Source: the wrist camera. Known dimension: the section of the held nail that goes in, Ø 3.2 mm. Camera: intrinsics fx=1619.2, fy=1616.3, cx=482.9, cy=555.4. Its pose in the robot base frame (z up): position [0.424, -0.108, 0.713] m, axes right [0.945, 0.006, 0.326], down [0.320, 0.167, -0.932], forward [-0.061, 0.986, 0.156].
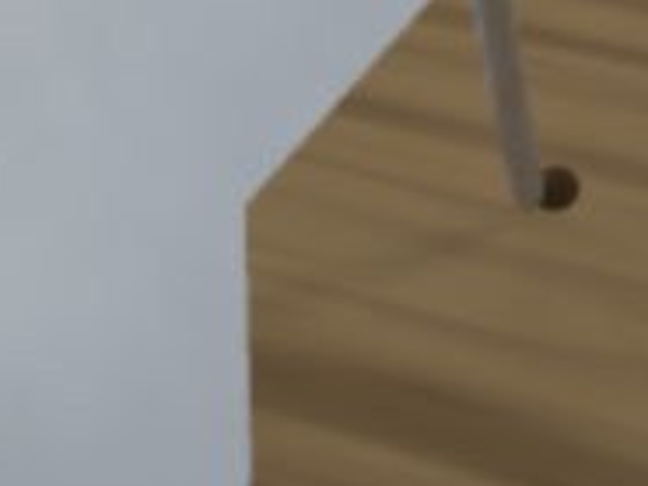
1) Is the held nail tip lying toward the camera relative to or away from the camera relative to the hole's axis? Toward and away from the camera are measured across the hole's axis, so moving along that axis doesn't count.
toward
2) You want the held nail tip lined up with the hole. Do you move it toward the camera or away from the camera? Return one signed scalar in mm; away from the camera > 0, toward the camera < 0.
2
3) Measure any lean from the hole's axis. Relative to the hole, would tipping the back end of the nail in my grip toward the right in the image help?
No
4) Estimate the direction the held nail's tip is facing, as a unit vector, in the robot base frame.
[0.12, 0.99, -0.03]
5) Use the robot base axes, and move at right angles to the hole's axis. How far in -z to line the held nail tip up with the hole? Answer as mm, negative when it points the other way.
-4
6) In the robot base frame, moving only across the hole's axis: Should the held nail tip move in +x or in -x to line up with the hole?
+x
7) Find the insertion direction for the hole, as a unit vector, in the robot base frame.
[0.18, 0.98, 0.00]
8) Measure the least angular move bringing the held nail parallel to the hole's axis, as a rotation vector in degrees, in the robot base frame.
[2, 0, -4]
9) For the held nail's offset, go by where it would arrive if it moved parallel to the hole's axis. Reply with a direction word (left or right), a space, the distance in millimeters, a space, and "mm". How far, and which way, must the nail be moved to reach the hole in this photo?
right 3 mm
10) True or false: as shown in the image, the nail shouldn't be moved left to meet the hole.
True
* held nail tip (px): (530, 212)
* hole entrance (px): (555, 188)
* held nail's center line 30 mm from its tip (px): (501, 52)
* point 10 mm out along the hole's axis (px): (540, 142)
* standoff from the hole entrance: 2 mm
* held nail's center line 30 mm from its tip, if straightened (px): (476, 56)
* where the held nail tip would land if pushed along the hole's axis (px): (533, 219)
